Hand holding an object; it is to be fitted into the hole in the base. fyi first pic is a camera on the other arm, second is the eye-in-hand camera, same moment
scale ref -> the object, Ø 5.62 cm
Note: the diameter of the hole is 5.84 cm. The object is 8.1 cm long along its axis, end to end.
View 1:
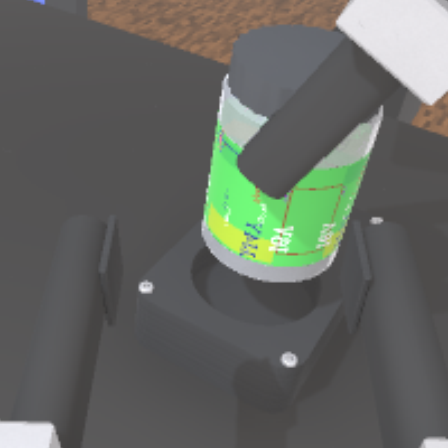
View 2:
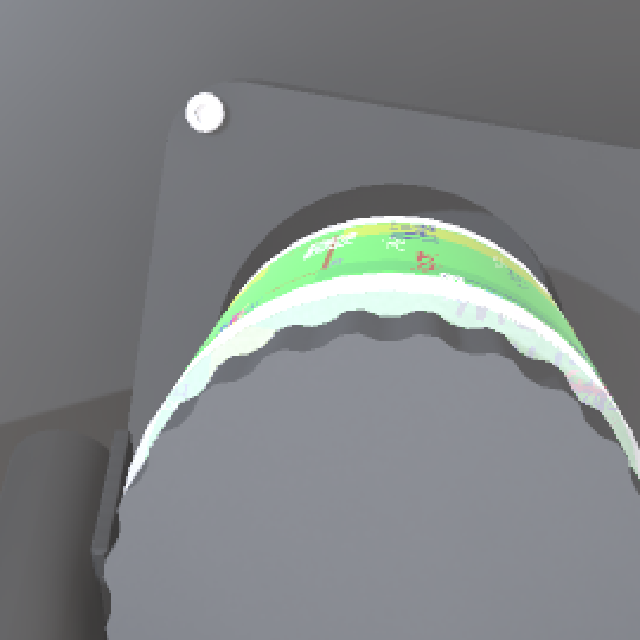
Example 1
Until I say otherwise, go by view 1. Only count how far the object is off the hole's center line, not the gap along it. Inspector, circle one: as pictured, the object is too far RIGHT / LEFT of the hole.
Right
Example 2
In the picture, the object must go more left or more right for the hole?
More left
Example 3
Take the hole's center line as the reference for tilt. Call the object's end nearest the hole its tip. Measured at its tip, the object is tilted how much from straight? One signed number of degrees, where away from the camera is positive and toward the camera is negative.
+2°
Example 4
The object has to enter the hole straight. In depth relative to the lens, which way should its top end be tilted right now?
Away from the lens
